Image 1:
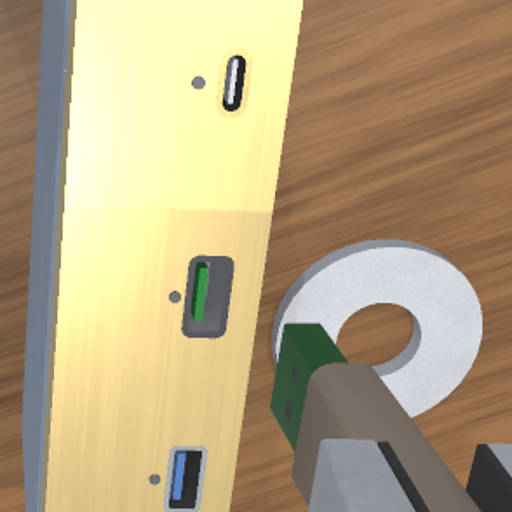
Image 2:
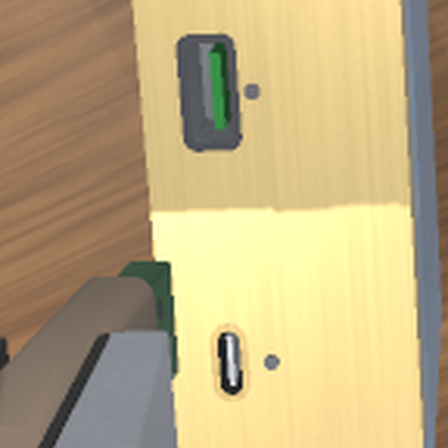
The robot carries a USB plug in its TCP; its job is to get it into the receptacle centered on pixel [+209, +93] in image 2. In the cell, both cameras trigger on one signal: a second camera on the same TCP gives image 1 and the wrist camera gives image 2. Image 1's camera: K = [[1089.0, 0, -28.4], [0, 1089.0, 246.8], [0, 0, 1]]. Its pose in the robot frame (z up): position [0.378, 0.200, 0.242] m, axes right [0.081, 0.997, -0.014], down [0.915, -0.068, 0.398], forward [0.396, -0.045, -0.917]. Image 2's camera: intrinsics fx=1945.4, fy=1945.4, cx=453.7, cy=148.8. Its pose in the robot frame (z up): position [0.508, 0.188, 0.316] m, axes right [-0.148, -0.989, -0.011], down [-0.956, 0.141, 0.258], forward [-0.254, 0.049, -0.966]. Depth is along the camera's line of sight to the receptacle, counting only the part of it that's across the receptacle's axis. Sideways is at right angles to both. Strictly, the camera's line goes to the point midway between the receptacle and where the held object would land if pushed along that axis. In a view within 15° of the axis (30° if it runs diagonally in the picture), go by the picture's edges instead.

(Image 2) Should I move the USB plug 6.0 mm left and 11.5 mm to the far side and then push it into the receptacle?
Not yet. That move goes the wrong way. Tilt the USB plug's tail end 5.3 deg right, pivoting on its tip. Move the USB plug 6.0 mm left and 11.5 mm to the near side. Then slide it straight in.
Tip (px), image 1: [294, 365]
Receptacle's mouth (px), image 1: [207, 297]
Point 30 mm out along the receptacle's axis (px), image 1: [248, 394]
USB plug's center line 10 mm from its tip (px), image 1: [324, 413]
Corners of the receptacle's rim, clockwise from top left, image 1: [196, 261], [227, 262], [218, 332], [188, 331]
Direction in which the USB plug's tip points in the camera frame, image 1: [-0.07, -0.43, 0.90]
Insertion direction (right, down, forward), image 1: [0.01, -0.40, 0.92]
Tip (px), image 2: [154, 317]
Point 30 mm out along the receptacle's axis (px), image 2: [172, 156]
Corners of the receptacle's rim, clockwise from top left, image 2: [184, 43], [225, 42], [233, 141], [192, 143]
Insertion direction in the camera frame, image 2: [0.01, -0.26, 0.97]
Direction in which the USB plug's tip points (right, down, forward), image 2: [0.10, -0.23, 0.97]
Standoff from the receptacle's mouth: 45.0 mm
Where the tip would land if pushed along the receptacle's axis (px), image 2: [211, 194]
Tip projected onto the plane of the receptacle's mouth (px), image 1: [220, 223]
